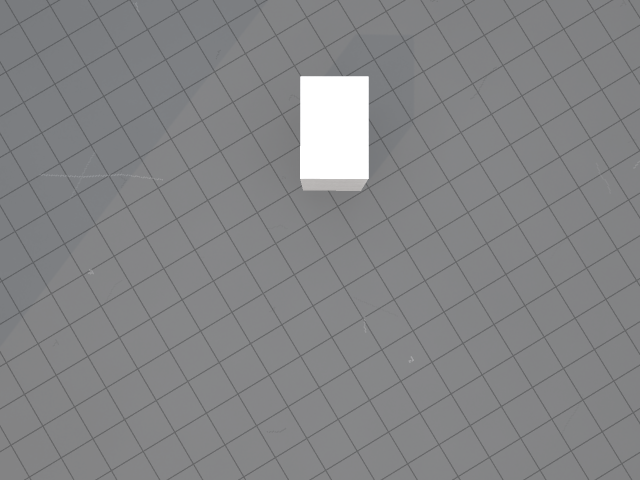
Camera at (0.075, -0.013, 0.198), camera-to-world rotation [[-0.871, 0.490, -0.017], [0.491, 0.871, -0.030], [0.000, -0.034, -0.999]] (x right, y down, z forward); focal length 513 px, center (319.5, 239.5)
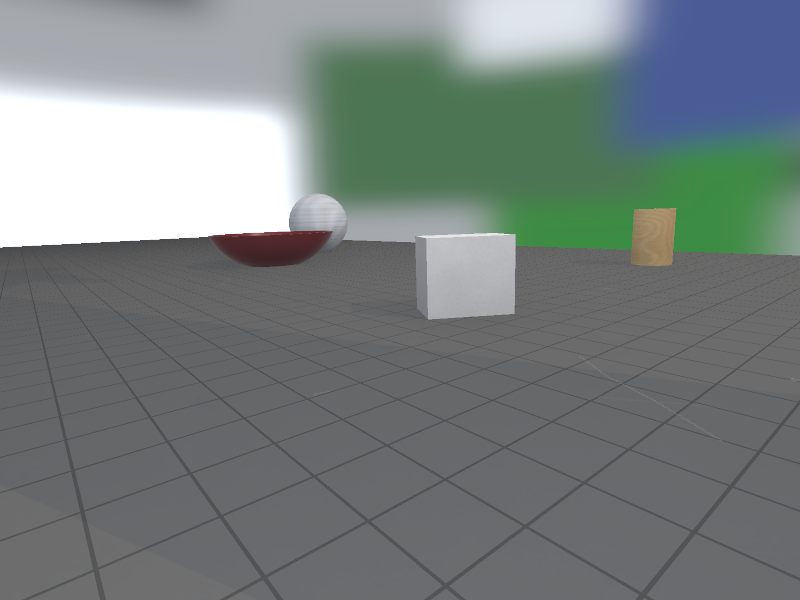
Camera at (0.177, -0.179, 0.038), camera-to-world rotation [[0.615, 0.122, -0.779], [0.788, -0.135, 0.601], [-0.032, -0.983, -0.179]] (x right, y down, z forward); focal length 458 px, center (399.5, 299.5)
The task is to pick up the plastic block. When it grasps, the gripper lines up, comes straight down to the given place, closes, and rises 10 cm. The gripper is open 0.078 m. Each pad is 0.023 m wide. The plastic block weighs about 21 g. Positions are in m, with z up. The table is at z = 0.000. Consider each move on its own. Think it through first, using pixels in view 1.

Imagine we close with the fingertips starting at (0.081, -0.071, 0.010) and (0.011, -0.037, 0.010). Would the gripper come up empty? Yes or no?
Open fingertips: (226, 127) and (438, 115)
Their height above the table: 0.010 m
Way in: clear.
The fingers overlap it by 0.020 m from their tips.
Width at the pads: 0.023 m
Once gripped, the pads press on it head-on.
Weight: about 21 g
Center of mass: (333, 138), 0.009 m horizontally from the middle of where it's gripped
The pads can hold that.
Answer: No

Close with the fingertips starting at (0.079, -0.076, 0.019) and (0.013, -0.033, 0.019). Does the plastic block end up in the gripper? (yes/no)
Open fingertips: (223, 106) and (444, 121)
Their height above the table: 0.019 m
Way in: clear.
The fingers overlap it by 0.012 m from their tips.
Width at the pads: 0.023 m
Once gripped, the pads press on it head-on.
Weight: about 21 g
Center of mass: (333, 138), 0.009 m horizontally from the middle of where it's gripped
The pads can hold that.
Answer: yes
